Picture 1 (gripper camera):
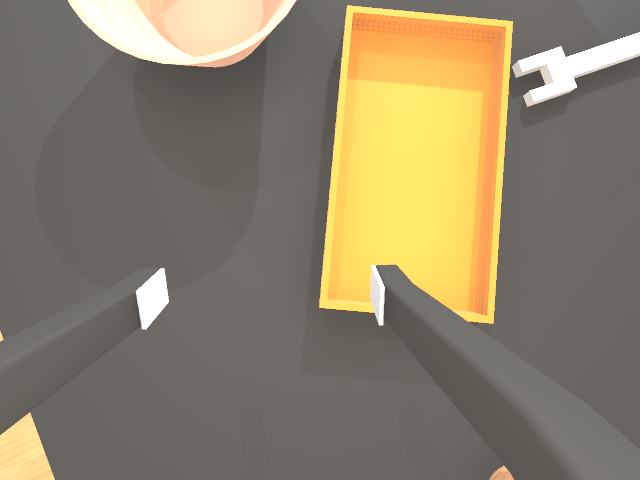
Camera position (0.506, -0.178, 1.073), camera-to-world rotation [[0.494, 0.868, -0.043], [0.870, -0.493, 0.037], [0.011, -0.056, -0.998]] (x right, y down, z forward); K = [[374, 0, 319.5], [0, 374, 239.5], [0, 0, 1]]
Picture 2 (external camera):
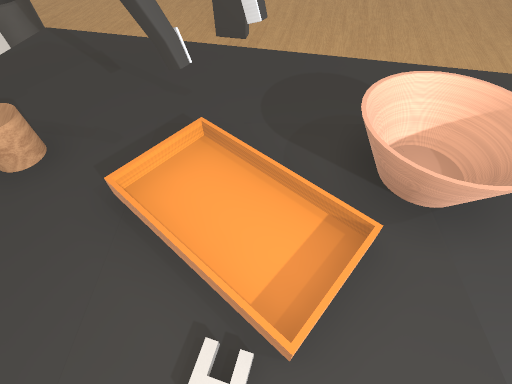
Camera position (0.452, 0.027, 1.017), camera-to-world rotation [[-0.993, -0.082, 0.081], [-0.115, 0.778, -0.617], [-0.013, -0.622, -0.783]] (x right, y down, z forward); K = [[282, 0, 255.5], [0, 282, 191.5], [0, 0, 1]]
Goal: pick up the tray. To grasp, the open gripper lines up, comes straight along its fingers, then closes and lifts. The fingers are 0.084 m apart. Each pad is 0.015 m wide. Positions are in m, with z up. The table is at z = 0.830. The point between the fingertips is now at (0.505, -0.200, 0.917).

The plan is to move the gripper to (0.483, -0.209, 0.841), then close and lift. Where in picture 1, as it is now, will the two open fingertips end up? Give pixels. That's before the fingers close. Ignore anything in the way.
(185, 253) and (321, 251)

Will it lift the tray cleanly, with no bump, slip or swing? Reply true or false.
false
